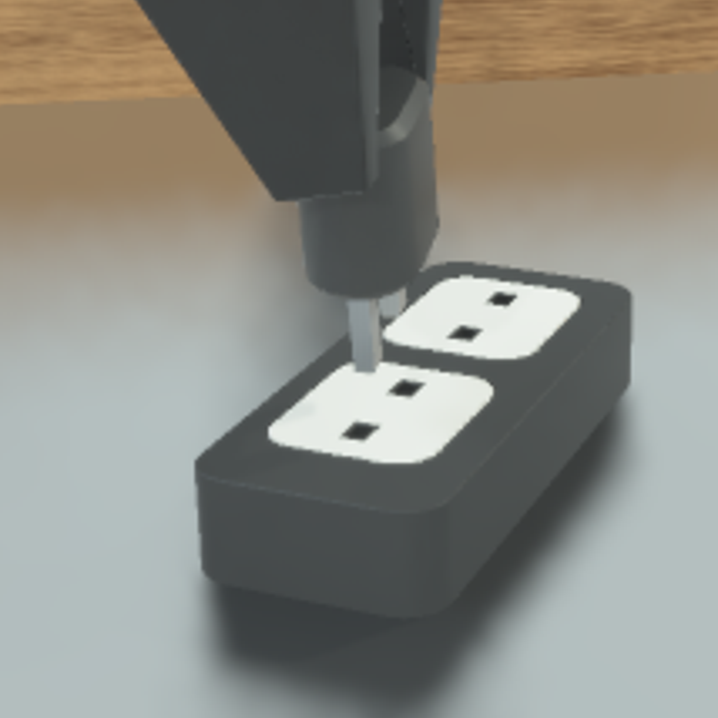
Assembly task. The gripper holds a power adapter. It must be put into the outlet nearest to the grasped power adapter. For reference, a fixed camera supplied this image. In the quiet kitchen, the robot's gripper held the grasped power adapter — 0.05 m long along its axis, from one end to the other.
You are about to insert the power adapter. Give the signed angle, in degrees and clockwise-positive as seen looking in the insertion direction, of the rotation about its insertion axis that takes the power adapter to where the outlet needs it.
+11°
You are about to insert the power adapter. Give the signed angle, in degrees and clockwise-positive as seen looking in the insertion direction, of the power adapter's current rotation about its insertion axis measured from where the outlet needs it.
-11°
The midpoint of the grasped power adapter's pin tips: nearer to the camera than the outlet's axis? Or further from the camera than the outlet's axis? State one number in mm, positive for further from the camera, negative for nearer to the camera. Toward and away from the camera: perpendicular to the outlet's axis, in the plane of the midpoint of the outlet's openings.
0
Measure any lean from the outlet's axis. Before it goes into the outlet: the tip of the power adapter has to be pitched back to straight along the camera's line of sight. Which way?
Toward the lens
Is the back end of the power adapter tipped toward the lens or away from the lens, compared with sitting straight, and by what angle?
Toward the lens, 7°
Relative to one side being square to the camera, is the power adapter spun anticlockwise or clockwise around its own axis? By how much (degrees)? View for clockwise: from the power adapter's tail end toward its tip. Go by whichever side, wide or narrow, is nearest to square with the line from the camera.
clockwise, 15°
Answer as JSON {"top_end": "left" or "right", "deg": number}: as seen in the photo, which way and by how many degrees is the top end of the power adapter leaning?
{"top_end": "left", "deg": 3}
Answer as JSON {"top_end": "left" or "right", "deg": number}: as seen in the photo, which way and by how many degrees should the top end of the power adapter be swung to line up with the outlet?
{"top_end": "right", "deg": 3}
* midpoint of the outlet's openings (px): (383, 409)
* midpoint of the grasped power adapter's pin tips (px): (381, 337)
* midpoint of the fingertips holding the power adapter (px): (359, 155)
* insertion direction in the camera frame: [-0.03, 0.91, 0.42]
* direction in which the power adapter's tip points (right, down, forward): [0.01, 0.85, 0.53]
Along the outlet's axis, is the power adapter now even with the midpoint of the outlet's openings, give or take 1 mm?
no
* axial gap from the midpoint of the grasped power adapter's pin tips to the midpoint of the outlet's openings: 15 mm
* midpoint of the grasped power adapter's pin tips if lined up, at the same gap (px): (382, 337)
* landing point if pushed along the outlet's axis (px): (383, 409)
